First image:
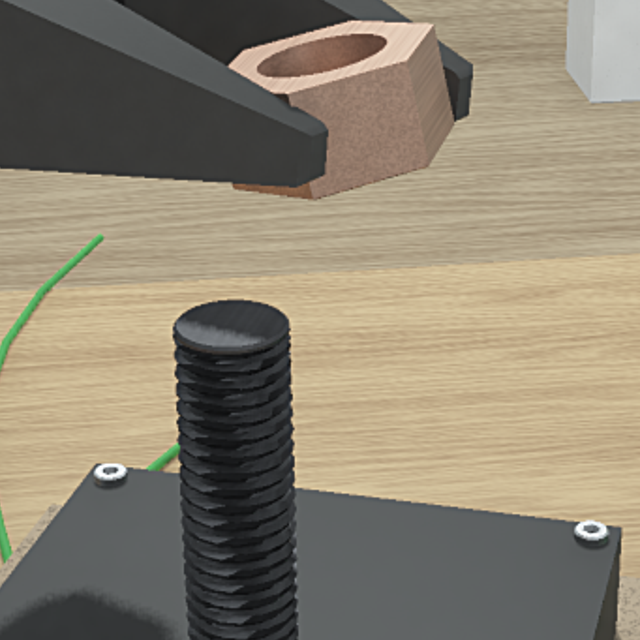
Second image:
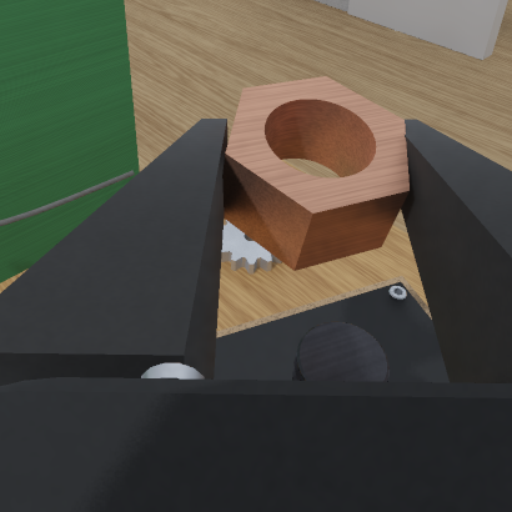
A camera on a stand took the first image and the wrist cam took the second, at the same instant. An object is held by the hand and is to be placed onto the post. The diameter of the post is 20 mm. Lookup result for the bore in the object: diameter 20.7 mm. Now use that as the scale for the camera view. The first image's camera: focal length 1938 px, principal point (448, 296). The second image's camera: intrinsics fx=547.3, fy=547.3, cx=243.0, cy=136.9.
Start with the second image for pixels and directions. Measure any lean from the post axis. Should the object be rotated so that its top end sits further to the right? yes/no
no

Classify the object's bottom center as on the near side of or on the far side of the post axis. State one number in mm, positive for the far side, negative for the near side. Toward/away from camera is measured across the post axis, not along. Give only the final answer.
14

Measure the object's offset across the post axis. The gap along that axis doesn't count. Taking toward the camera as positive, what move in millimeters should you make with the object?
14 mm

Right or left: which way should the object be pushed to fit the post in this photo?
It should be pushed to the right.

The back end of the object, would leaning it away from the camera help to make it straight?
Yes

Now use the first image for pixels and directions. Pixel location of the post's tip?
(231, 322)

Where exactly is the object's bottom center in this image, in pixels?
(345, 157)

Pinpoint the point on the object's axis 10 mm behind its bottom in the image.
(331, 97)

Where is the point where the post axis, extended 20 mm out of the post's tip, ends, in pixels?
(227, 209)

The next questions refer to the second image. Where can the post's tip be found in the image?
(342, 357)

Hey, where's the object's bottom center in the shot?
(302, 195)

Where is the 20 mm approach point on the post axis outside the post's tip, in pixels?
(356, 291)

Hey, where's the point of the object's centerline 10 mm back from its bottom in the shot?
(312, 161)

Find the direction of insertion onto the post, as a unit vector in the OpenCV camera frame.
[-0.03, 0.84, 0.54]

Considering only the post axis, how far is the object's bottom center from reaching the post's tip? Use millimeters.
30 mm

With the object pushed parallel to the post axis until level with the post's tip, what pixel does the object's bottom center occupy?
(291, 294)

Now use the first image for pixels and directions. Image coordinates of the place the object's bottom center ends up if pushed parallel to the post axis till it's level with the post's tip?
(347, 327)
